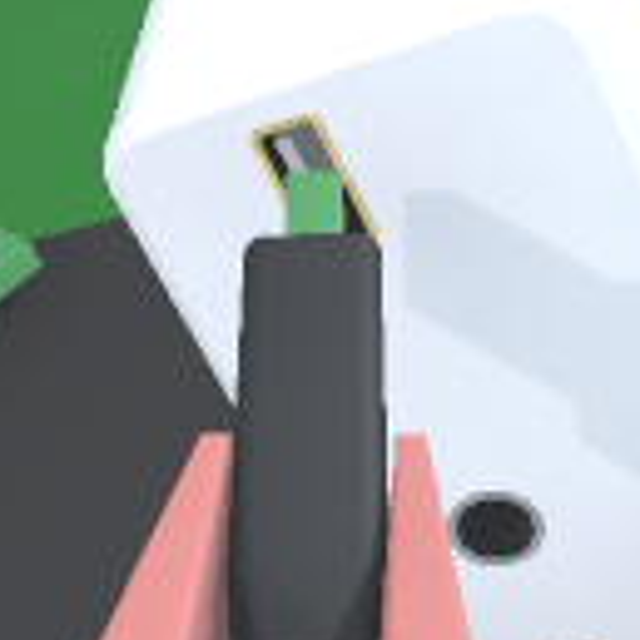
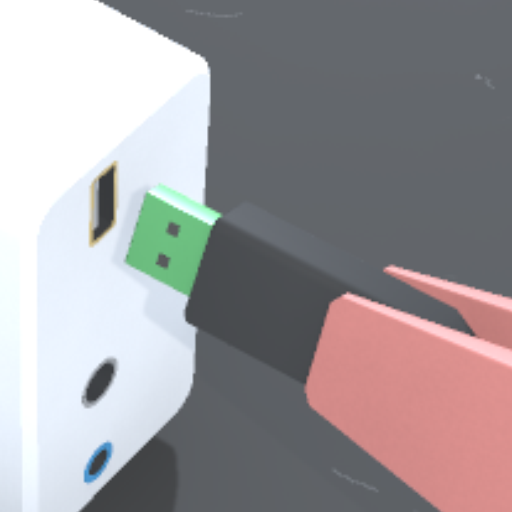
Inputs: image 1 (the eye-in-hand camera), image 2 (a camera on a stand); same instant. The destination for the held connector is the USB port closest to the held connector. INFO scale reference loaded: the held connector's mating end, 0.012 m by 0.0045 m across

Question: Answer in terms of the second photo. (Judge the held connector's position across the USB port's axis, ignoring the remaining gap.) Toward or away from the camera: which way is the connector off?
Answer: Away from the camera
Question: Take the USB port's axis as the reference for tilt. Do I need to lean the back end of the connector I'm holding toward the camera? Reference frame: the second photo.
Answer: Yes.
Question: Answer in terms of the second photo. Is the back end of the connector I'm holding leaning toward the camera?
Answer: No.
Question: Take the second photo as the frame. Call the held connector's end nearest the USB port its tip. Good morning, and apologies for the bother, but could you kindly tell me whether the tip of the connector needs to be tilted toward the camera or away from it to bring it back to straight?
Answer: Away
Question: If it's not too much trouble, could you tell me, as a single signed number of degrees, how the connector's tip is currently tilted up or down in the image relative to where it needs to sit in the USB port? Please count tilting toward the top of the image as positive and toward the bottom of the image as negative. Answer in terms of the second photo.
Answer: -2°
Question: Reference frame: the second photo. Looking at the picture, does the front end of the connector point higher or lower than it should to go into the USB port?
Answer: lower
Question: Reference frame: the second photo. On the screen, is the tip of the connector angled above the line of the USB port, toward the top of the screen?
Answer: No
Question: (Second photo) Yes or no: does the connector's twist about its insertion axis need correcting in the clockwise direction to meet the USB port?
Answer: No
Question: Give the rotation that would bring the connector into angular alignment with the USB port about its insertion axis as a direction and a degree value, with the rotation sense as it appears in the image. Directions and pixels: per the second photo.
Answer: anticlockwise 22 deg
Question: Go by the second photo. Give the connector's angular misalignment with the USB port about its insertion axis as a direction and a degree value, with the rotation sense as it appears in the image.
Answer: clockwise 22 deg
